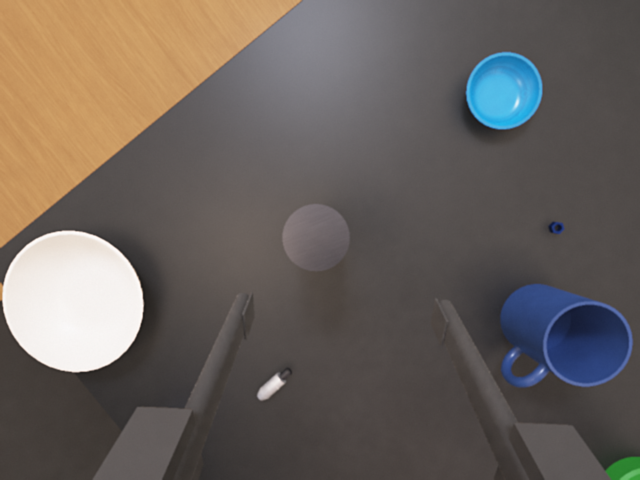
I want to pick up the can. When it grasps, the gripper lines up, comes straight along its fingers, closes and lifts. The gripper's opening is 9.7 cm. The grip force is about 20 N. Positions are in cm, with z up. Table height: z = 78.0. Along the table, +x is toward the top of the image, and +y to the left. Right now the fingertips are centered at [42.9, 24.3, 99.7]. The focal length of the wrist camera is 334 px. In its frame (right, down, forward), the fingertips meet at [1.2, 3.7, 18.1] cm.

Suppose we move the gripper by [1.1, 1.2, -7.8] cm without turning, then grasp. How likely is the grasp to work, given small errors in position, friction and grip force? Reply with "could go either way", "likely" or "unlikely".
unlikely

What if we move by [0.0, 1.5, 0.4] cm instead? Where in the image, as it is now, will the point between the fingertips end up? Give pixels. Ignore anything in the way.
[314, 309]

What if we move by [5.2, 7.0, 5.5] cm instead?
[161, 209]

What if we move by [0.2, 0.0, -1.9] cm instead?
[341, 295]

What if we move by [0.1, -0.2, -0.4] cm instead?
[345, 303]

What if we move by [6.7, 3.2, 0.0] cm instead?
[283, 183]

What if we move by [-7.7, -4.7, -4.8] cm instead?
[406, 397]

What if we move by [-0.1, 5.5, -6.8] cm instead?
[265, 283]

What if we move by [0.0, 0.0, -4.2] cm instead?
[340, 290]
